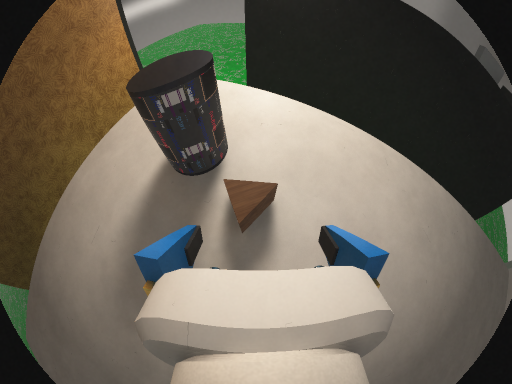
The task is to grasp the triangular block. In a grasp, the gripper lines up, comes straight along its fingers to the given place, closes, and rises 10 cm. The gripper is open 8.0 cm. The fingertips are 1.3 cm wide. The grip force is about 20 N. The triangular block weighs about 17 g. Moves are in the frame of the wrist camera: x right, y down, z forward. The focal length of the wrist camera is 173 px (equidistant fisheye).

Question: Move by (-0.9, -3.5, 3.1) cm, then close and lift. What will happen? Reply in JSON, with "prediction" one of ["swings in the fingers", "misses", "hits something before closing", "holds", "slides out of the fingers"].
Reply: {"prediction": "holds"}
